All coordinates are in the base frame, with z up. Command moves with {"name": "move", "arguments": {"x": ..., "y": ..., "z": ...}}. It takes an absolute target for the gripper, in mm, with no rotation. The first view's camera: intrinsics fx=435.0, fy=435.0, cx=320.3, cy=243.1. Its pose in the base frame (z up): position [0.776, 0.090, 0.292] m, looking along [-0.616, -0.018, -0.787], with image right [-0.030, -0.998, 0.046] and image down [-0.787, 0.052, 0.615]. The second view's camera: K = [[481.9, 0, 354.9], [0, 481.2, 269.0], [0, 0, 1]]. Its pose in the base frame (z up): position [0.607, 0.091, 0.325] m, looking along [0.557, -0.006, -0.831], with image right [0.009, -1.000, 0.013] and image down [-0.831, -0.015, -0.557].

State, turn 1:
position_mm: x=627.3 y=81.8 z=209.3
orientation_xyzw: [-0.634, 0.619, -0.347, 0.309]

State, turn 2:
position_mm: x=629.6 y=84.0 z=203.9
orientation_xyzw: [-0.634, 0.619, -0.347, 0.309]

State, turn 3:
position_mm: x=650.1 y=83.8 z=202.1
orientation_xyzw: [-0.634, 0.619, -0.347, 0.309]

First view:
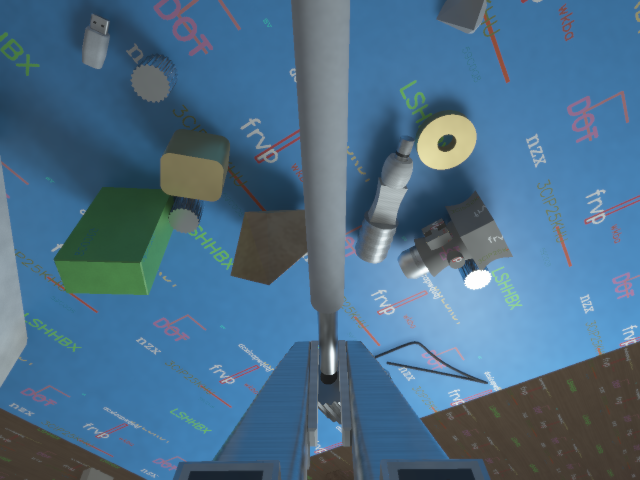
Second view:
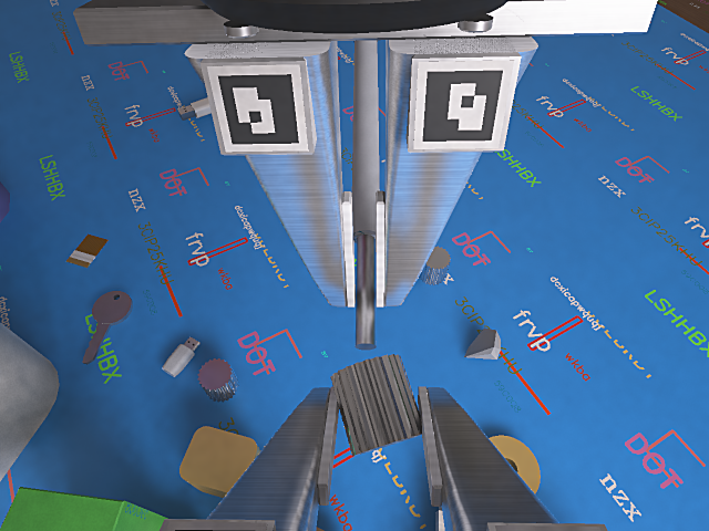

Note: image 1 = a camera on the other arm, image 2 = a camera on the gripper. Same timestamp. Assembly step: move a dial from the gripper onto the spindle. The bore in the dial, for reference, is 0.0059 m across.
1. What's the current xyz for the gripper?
x=650.1 y=83.8 z=202.1

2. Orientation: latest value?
[-0.634, 0.619, -0.347, 0.309]

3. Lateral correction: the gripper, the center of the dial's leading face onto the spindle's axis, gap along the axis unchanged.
{"name": "move", "arguments": {"x": 650.1, "y": 83.8, "z": 202.1}}
